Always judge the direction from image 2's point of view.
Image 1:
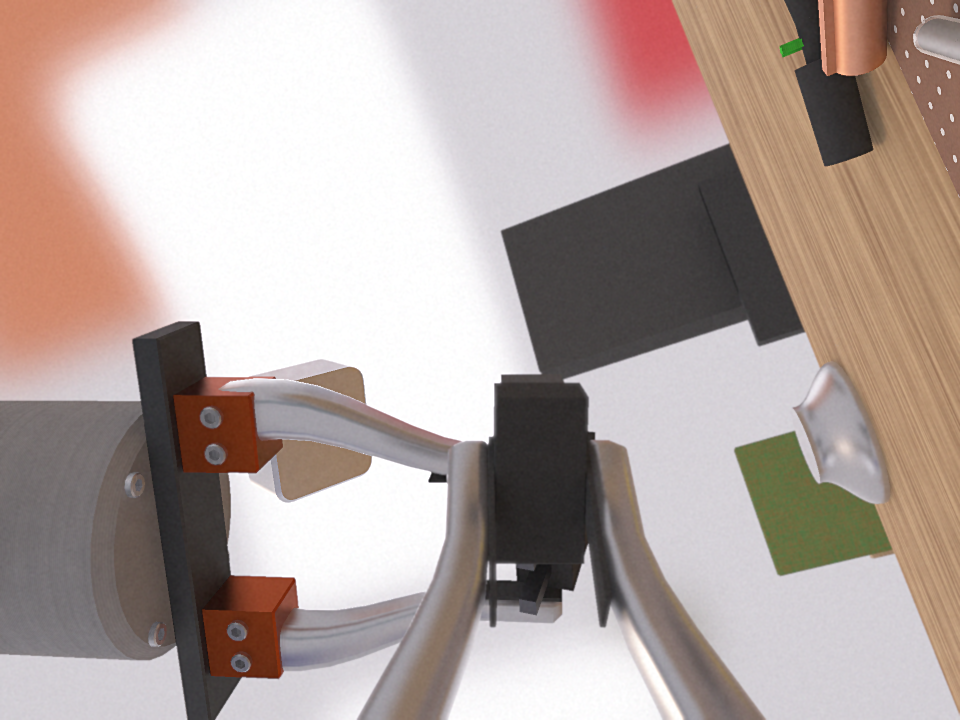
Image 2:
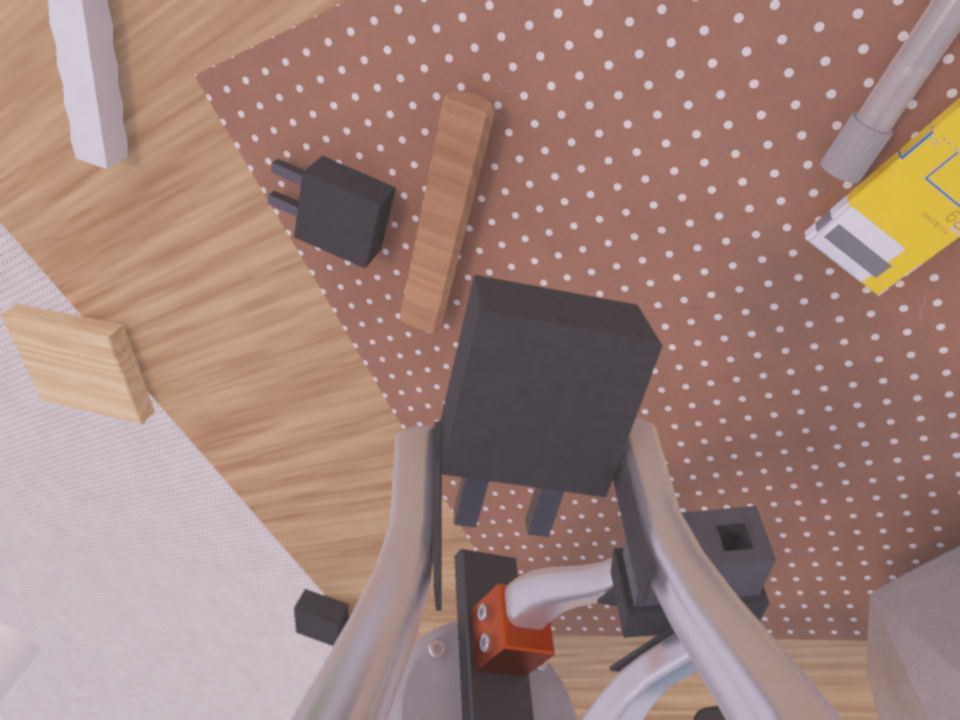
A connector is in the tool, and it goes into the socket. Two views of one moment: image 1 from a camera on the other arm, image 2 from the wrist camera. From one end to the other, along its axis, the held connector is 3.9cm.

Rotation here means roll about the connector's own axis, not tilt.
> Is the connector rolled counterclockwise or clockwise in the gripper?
Counterclockwise
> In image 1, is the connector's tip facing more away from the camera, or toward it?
Toward
